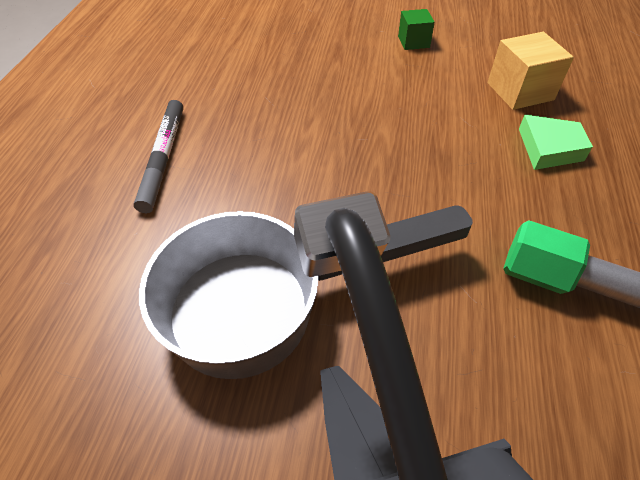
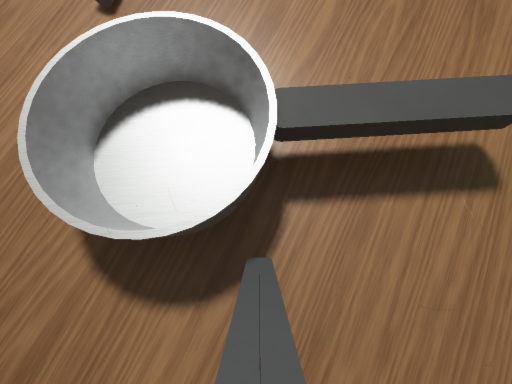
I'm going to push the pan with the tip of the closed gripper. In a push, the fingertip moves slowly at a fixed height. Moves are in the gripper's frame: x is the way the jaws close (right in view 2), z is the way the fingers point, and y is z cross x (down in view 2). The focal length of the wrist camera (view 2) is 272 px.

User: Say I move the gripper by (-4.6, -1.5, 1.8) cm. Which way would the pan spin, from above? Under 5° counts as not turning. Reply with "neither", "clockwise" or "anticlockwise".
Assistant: clockwise
